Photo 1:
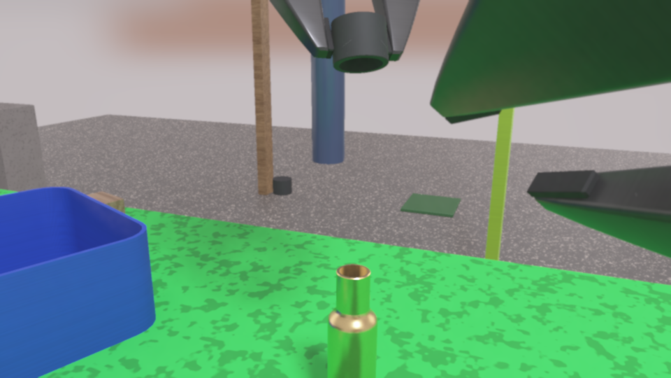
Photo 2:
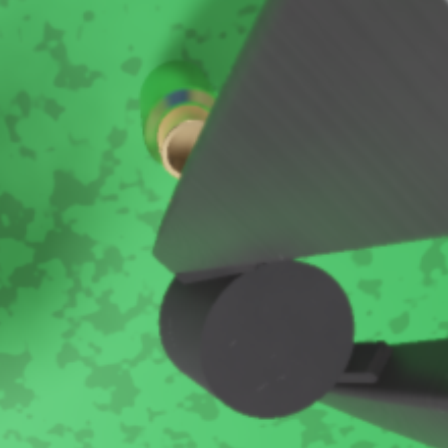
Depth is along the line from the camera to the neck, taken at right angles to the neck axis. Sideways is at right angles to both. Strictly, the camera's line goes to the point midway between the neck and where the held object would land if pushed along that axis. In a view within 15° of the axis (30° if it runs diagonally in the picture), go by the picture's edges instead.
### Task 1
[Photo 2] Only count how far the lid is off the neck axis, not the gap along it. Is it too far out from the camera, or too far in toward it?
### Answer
Too far out from the camera, 1.9 mm.
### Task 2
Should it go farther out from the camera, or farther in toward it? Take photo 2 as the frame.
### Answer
Farther in toward the camera, 1.9 mm.
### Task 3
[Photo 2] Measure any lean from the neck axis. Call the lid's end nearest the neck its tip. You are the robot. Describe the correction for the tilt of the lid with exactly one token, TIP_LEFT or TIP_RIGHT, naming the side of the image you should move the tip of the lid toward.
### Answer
TIP_RIGHT
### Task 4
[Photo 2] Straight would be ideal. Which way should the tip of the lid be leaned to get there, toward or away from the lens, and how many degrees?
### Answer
Toward the lens, 7.6°
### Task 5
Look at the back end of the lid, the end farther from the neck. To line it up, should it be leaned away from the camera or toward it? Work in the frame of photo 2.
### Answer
Away
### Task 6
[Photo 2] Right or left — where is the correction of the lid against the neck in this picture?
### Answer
Right
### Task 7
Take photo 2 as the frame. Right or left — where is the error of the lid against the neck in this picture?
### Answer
Left
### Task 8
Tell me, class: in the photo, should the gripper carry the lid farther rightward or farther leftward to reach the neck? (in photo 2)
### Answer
It should carry it farther rightward.
